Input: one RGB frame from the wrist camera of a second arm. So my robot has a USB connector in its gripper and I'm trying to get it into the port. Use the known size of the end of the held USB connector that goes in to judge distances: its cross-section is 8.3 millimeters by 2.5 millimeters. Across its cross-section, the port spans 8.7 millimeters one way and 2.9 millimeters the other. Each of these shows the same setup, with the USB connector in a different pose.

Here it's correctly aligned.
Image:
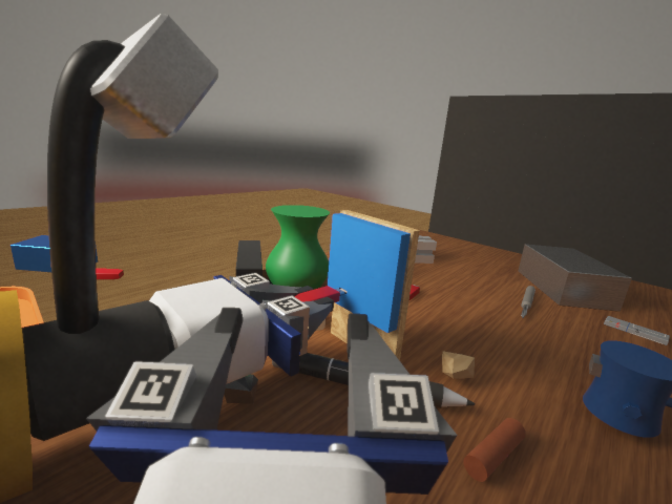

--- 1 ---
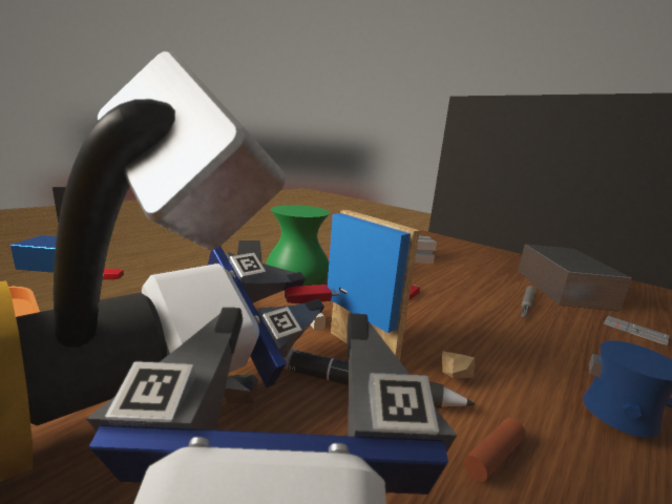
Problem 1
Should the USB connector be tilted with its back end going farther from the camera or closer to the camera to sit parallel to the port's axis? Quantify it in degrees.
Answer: 19 degrees closer
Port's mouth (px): (342, 290)
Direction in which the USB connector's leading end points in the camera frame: [0.94, -0.03, 0.34]

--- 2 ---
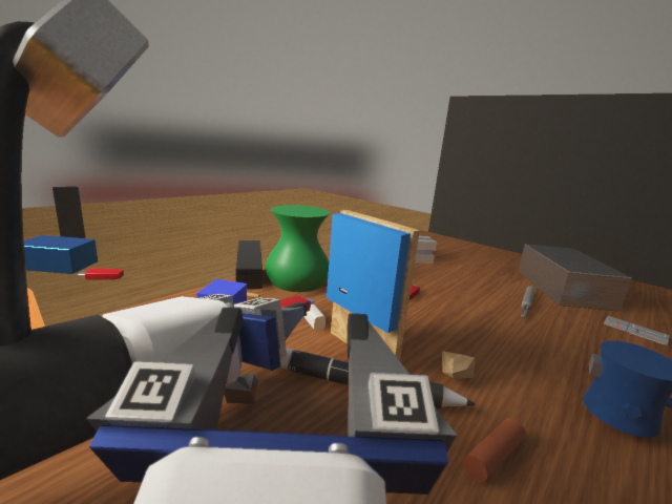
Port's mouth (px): (342, 290)
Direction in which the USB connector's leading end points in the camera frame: [0.63, -0.11, 0.77]

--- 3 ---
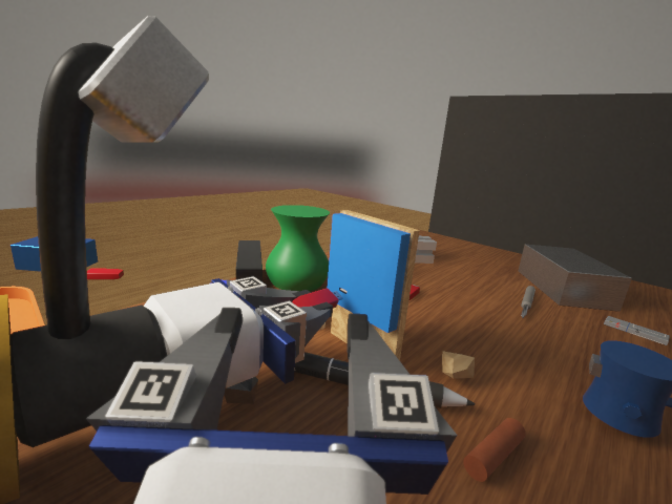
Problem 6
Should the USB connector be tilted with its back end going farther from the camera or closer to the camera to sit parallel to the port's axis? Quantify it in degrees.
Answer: 1 degree farther
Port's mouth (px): (342, 290)
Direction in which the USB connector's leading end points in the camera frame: [0.73, -0.15, 0.67]

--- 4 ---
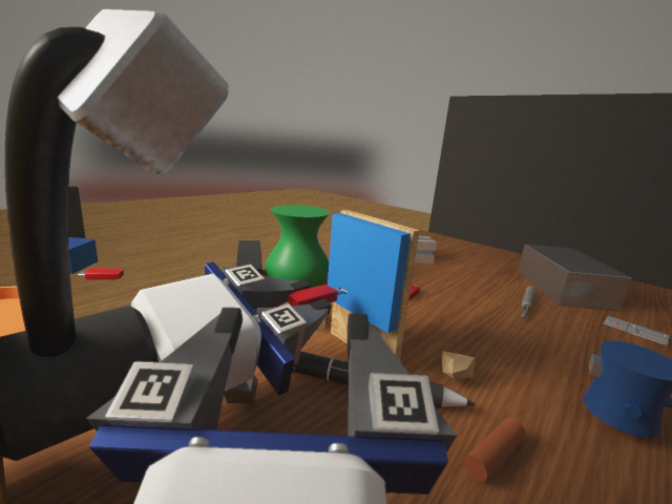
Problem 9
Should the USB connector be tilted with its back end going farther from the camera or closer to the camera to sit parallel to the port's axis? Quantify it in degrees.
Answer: 2 degrees closer
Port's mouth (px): (342, 290)
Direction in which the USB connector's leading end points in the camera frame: [0.78, -0.14, 0.62]

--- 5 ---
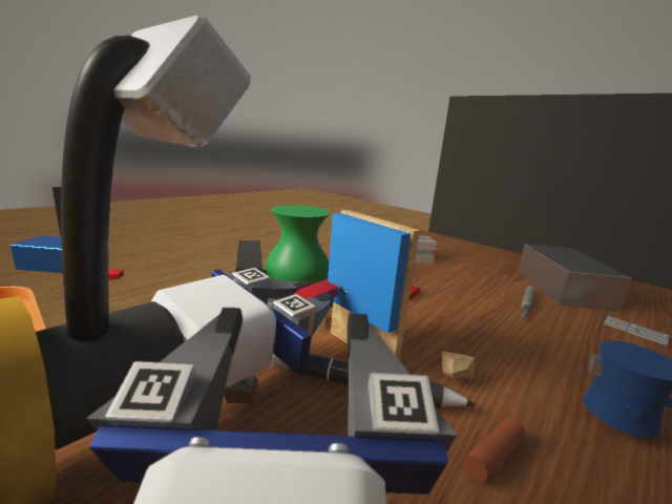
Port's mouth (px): (342, 290)
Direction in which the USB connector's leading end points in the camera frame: [0.73, -0.21, 0.65]

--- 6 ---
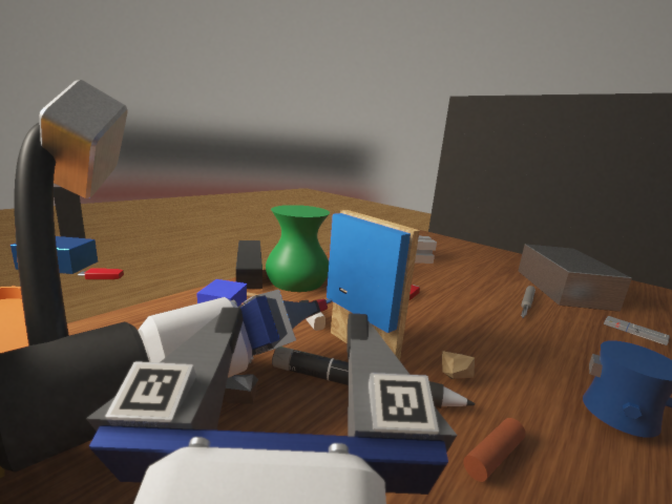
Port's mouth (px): (342, 290)
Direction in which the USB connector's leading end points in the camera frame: [0.75, -0.25, 0.61]

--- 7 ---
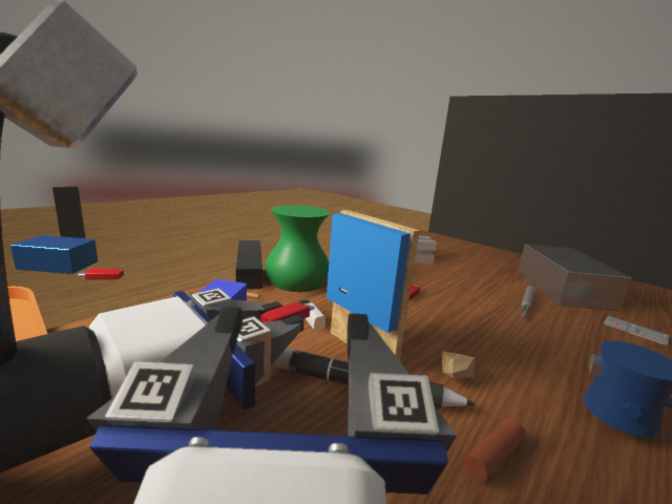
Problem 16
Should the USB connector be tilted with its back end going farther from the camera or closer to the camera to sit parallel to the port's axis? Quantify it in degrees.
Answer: 8 degrees farther
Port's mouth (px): (342, 290)
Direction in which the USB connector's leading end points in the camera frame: [0.65, -0.14, 0.75]
